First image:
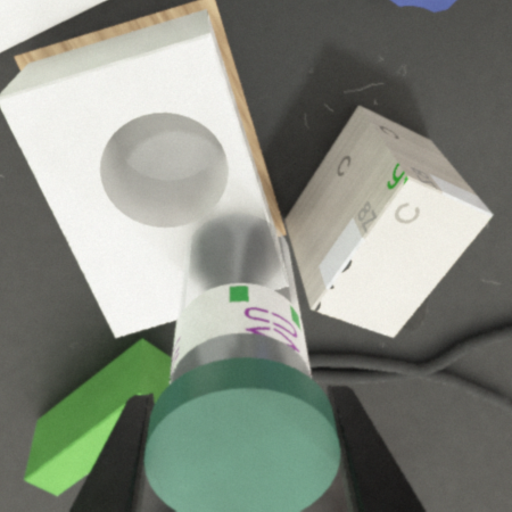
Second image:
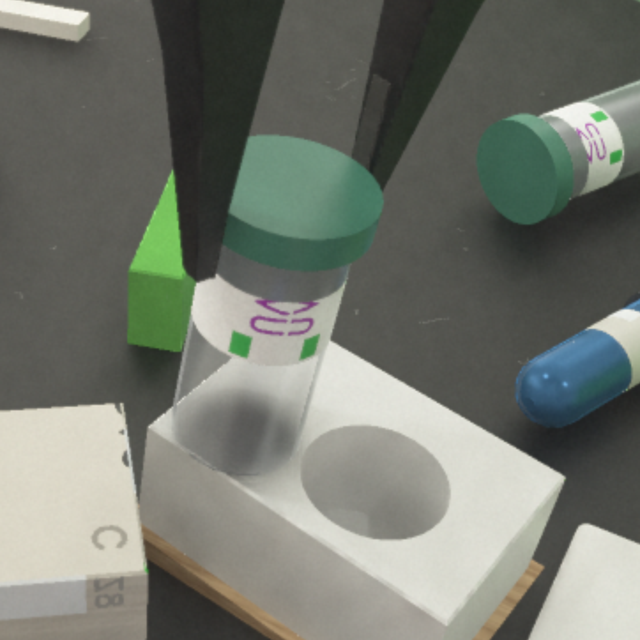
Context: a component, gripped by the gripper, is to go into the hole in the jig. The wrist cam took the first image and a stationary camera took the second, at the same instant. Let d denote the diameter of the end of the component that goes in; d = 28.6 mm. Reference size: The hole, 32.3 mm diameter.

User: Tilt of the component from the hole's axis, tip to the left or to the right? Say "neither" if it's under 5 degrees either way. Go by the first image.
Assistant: neither

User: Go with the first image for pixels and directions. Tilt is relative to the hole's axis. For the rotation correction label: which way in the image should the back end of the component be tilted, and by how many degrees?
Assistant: Right, 3°
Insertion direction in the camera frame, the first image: [-0.11, -0.42, 0.90]
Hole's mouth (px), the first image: [165, 172]
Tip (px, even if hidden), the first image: [237, 257]
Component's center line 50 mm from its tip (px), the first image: [241, 397]
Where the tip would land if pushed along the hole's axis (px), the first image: [237, 255]
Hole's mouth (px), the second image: [375, 480]
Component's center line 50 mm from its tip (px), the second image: [278, 247]

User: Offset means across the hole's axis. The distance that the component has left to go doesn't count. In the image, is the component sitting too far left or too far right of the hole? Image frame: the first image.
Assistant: Right

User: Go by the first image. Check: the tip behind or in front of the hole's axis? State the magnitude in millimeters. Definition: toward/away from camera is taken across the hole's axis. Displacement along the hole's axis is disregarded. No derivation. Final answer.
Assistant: Behind, 26.1 mm

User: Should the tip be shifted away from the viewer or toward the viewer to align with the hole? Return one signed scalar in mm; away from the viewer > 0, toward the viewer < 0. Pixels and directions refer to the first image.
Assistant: -26.1
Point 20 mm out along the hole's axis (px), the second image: [394, 414]
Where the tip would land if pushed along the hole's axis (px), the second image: [234, 433]
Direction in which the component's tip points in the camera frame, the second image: [-0.13, 0.78, 0.61]
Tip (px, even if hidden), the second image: [235, 430]

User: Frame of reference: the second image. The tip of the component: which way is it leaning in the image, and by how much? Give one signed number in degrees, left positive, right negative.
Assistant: 2°

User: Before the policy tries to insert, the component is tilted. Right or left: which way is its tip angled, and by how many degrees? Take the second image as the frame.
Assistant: Left, 2 degrees
